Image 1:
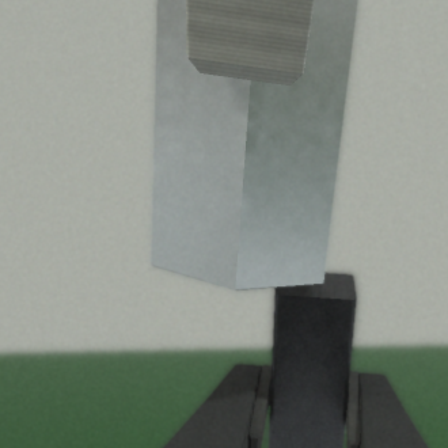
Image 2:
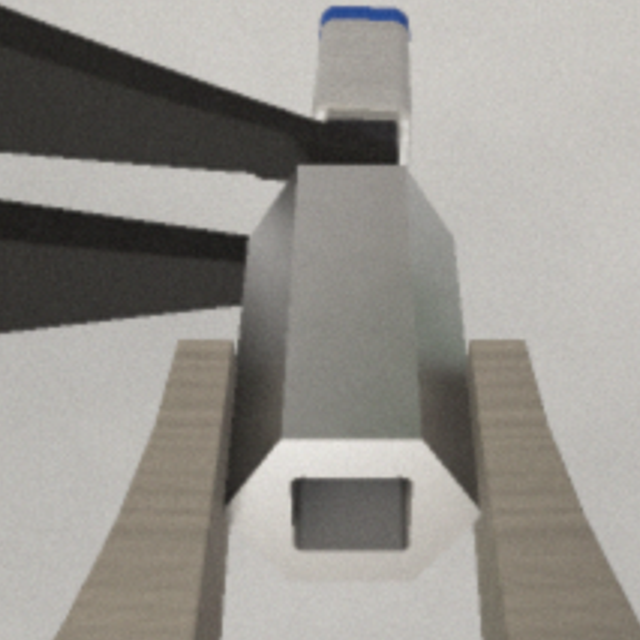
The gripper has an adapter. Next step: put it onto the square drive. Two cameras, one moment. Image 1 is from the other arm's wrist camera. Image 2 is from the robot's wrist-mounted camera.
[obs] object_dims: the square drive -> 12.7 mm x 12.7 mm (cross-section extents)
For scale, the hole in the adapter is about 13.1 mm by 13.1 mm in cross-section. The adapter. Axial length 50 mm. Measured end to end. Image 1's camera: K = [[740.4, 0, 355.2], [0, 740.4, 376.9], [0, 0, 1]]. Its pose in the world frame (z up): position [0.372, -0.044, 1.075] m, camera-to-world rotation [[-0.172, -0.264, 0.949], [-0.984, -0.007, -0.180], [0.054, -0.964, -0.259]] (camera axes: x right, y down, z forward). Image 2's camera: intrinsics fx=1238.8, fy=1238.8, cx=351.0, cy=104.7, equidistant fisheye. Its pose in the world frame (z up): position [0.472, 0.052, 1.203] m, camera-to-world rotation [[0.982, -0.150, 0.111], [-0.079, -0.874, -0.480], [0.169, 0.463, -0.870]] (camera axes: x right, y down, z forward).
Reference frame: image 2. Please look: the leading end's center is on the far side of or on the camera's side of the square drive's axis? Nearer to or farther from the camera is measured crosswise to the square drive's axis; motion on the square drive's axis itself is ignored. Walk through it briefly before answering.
Image 2: leading end at (351, 237), square drive at (356, 290)
Image 1: leading end at (241, 262), square drive at (316, 283)
Let g be the gap along the axis, d the offset away from image 2's camera, and s the offset to the right in image 2
s ≈ -0.9 mm
In image 2 it looks -7.5 mm out along the axis: 0.61 g + 0.79 d = -7.5
In image 1 it looks 2.4 mm out along the axis: 0.95 g + 0.01 d + 0.32 s = 2.4
Solving: g = 3.0 mm, d = -11.8 mm
Answer: camera's side
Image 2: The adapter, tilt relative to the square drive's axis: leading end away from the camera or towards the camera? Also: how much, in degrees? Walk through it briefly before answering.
If it were straight, the adapter would be seen about 35° from end-on
It's seen about 38° from end-on
Its back end leans 38 - 35 = 3° away from the camera, so its leading end points towards the camera
Answer: towards, 3°
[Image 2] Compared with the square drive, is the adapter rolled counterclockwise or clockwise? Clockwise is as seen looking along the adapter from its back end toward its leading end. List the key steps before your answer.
Across its leading end, its midline runs from (255, 236) to (447, 236)
Matched to the square drive, that would run from (255, 234) to (447, 239)
So it's rolled about 2° counterclockwise
Answer: counterclockwise
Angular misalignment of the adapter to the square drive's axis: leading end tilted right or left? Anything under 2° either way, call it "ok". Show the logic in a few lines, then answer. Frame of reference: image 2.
Leading end at (351, 237)
30 mm back along its center line: (351, 388)
If it were straight, that would be at (346, 379)
The difference has a component of 5.8 px right
At about 8.29 px/mm, that's 5.8 / 8.29 = 0.7 mm
Its back end leans asin(0.7 / 30) = 1° that way, so its leading end points left
Answer: ok
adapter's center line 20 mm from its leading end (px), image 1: (251, 127)
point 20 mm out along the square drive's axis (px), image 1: (324, 153)
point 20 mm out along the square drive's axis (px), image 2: (353, 380)
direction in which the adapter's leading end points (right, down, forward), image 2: [0.00, -0.53, 0.85]
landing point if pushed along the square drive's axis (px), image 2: (352, 225)
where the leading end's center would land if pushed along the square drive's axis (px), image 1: (240, 280)
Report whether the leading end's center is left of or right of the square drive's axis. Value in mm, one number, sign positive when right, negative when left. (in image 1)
-11.8
